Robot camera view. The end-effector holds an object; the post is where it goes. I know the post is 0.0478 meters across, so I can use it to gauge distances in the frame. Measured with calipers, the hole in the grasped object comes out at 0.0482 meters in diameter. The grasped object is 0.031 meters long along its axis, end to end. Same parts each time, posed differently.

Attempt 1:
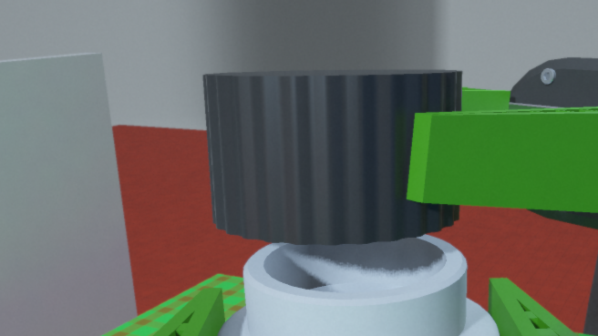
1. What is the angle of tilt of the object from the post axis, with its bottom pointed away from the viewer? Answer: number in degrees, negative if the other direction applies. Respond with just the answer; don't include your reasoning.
-4
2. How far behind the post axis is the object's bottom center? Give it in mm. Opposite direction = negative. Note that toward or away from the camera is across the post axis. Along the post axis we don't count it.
8
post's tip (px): (355, 258)
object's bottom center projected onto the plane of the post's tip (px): (338, 247)
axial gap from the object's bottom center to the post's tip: 8 mm

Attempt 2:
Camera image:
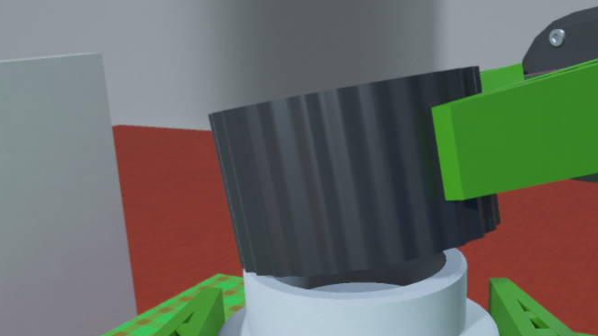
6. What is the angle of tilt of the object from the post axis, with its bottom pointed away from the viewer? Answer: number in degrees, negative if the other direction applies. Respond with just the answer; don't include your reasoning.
-7
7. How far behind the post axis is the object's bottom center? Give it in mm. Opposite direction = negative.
-4
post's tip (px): (355, 258)
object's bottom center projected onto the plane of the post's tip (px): (370, 264)
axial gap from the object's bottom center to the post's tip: 5 mm

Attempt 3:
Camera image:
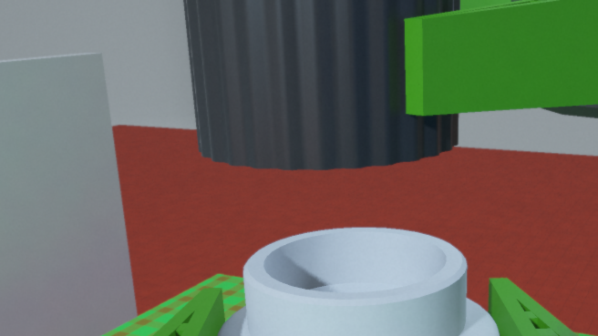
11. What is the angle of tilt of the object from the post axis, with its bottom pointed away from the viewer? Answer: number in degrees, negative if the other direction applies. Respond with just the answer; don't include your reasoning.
0
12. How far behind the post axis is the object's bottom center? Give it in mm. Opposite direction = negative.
5
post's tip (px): (355, 258)
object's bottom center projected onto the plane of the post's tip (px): (334, 251)
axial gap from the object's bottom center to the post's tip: 24 mm

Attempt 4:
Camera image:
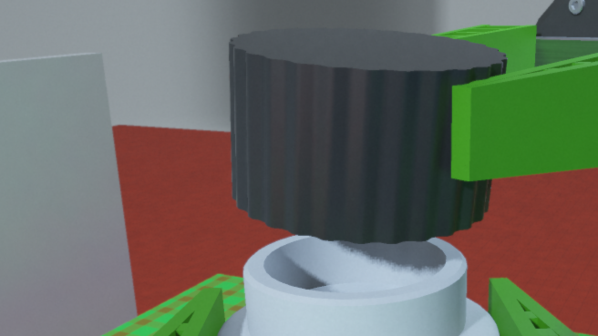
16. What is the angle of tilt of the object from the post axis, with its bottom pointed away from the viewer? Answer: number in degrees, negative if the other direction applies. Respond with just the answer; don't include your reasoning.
5
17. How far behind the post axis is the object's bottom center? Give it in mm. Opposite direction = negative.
3
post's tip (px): (355, 258)
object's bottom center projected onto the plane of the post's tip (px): (362, 253)
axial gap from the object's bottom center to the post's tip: 13 mm

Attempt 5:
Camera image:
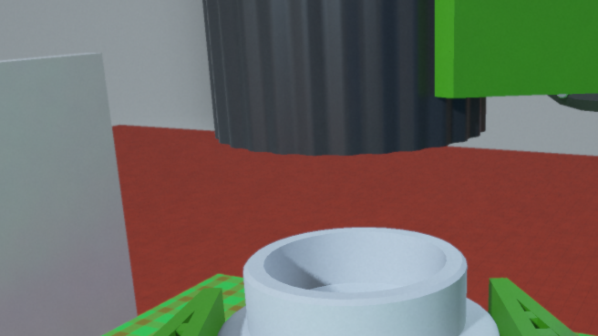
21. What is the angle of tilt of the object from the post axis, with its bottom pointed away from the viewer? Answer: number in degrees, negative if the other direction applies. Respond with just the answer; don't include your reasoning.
0
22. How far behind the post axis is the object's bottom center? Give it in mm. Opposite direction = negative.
0
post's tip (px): (355, 258)
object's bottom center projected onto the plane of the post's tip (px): (355, 258)
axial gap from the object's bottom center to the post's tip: 28 mm

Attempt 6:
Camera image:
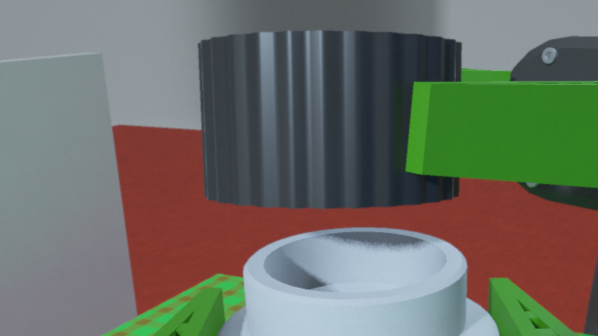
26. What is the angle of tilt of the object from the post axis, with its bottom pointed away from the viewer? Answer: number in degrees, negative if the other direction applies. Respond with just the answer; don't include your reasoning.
-9
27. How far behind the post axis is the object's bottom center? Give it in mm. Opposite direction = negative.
5
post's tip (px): (355, 258)
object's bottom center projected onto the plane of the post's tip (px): (335, 252)
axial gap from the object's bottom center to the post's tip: 13 mm

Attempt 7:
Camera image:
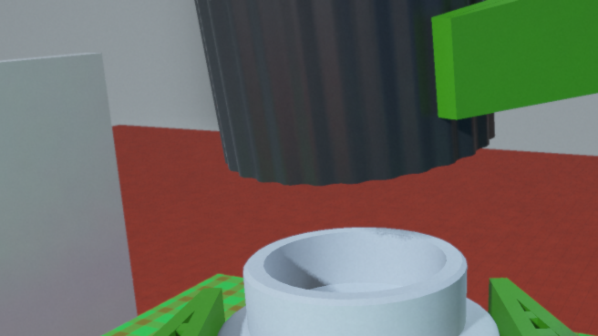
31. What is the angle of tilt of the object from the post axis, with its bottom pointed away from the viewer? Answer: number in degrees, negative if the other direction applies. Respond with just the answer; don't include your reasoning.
5
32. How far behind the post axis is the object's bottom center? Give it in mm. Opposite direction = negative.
-2
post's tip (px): (355, 258)
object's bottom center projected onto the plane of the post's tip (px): (363, 260)
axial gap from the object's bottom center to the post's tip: 26 mm

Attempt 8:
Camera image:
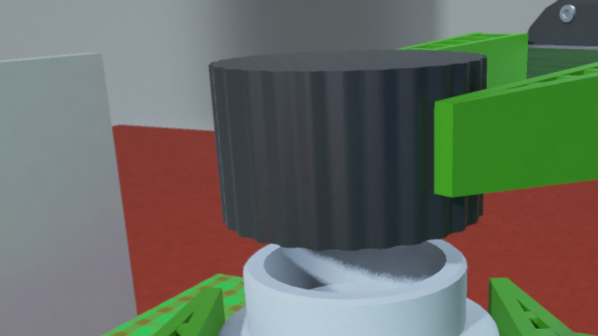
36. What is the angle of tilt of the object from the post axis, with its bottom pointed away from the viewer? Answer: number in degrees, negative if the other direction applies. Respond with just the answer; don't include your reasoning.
0
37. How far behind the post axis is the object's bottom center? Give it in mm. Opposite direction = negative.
0
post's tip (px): (355, 258)
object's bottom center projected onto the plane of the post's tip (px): (355, 258)
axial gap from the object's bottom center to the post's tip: 11 mm
